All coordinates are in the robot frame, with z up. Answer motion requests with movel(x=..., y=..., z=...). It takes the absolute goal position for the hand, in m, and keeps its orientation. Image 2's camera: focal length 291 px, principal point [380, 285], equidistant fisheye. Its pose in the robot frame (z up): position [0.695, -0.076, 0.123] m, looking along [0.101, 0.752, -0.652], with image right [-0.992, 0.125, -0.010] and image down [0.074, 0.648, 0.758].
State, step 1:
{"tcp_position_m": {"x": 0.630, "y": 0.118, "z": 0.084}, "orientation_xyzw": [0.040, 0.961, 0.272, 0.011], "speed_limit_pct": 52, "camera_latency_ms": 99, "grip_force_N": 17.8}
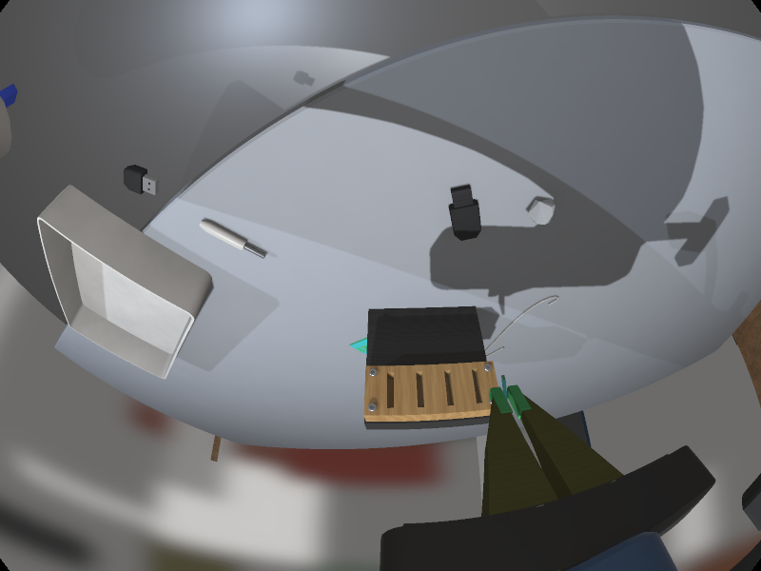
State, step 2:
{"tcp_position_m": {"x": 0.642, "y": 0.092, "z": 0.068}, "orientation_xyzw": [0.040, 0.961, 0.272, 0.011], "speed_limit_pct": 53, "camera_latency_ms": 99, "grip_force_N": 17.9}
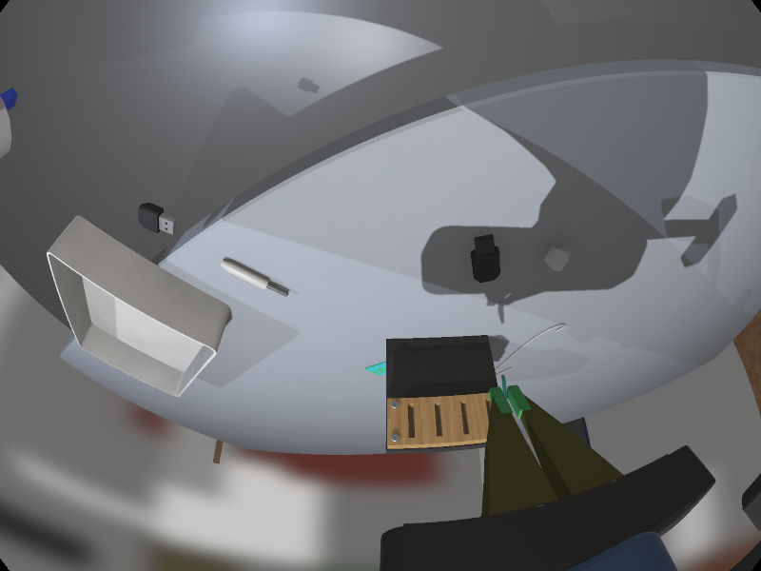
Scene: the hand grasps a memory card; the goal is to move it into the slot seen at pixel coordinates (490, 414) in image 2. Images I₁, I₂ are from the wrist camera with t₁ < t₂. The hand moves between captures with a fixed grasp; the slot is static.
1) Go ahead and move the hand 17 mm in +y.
movel(x=0.642, y=0.109, z=0.068)
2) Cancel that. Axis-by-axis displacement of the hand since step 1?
{"x": 0.012, "y": -0.026, "z": -0.016}
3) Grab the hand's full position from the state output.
{"x": 0.642, "y": 0.092, "z": 0.068}
